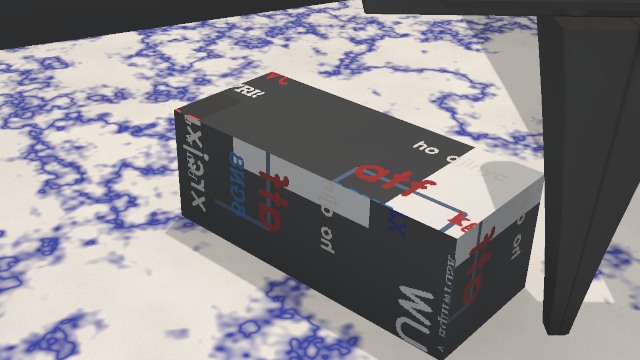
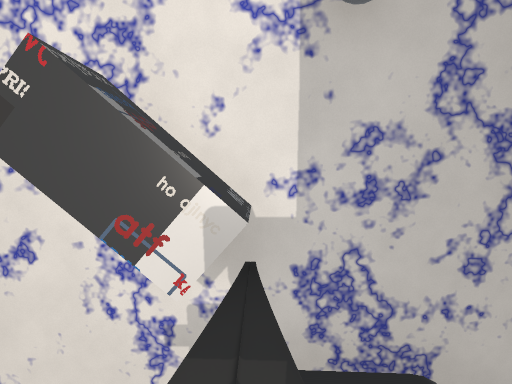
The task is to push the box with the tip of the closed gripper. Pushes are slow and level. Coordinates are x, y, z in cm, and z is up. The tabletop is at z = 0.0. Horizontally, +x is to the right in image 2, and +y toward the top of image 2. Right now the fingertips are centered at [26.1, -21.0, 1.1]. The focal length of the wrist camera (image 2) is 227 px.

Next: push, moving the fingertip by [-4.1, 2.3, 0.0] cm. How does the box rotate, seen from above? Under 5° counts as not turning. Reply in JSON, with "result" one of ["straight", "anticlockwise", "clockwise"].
{"result": "clockwise"}

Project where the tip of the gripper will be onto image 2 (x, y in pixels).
[182, 227]

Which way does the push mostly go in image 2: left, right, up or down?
left

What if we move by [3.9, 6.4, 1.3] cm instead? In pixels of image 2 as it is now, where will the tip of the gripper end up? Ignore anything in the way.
[325, 159]

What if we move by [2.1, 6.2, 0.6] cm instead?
[288, 163]
